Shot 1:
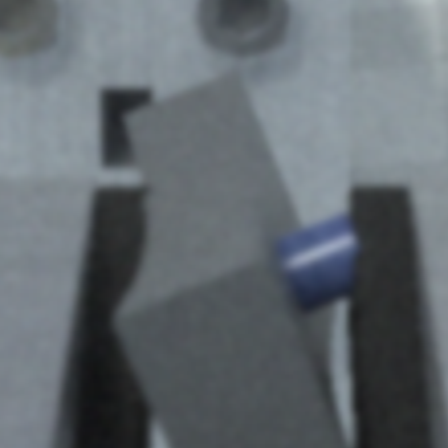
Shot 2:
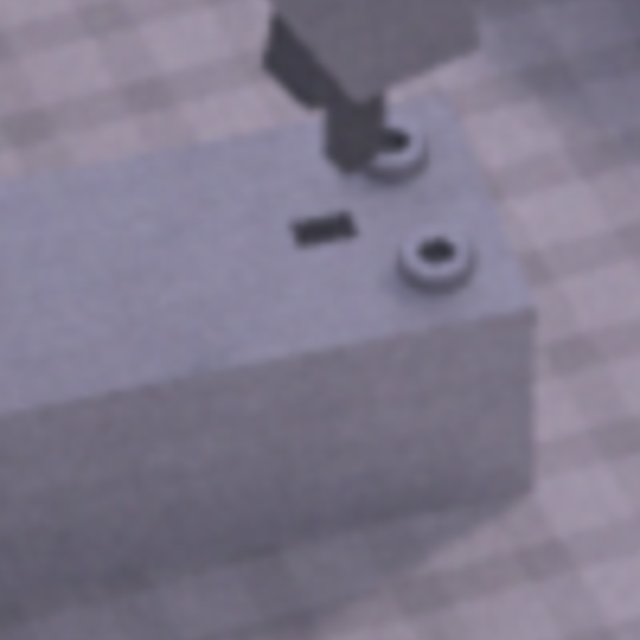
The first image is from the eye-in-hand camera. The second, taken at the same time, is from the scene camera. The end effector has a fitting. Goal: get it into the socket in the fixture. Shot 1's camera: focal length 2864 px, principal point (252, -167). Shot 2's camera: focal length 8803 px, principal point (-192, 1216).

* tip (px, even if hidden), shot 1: (225, 162)
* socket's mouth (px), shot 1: (127, 128)
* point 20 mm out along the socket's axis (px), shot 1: (107, 234)
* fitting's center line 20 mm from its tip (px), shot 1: (237, 273)
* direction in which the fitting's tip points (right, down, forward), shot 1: [-0.03, -0.11, 0.99]
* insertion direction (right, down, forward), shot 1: [0.00, -0.14, 0.99]
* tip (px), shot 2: (353, 162)
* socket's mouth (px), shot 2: (323, 229)
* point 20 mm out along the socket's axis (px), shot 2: (319, 9)
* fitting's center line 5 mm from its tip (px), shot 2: (355, 108)
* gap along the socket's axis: 10 mm
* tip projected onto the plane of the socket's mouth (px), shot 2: (355, 276)
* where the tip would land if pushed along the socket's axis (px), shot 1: (227, 112)
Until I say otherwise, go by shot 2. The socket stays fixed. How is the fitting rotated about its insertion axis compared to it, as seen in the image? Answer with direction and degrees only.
counterclockwise 22.2 degrees
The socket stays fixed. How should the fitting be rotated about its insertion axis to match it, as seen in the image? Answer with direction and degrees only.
clockwise 22.2 degrees
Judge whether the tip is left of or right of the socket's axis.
right
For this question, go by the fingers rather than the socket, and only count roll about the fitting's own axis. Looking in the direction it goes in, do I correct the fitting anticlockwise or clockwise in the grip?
clockwise
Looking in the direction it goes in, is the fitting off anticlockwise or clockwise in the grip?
anticlockwise
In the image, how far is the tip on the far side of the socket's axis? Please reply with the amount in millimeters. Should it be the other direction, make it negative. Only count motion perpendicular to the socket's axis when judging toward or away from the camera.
-5
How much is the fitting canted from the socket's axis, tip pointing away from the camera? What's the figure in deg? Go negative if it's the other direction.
+1.6
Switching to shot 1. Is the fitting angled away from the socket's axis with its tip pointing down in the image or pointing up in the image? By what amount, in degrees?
1.3° down
